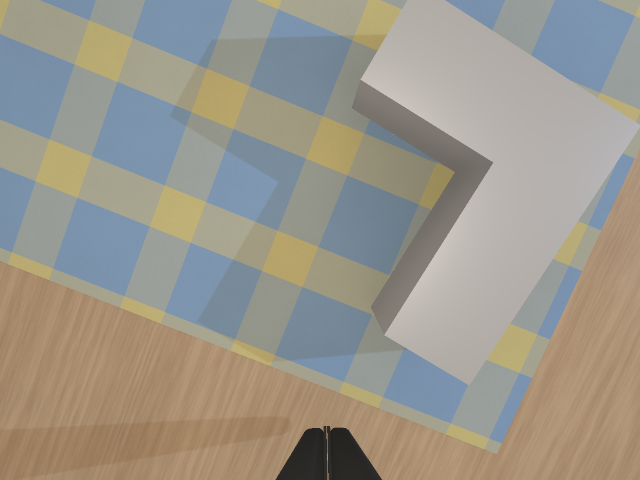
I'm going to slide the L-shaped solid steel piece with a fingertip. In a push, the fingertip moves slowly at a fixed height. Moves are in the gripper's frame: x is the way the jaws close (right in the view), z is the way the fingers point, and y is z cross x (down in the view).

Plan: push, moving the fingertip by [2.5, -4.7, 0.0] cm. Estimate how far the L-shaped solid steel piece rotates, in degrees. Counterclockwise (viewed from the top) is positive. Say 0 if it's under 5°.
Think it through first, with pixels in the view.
The push goes from [326, 435] to [407, 284].
In the view, it goes mostly up.
The center of mass is at [470, 184]. Projected to the push's height, it's at [464, 185].
The push's line passes through the center of mass.
Pushing up, through the center of mass, slides it with almost no turn.
Answer: 0

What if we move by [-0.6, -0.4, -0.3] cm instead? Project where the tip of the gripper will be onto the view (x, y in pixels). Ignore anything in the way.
[306, 429]

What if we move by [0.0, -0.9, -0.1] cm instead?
[326, 410]

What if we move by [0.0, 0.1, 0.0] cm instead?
[327, 438]
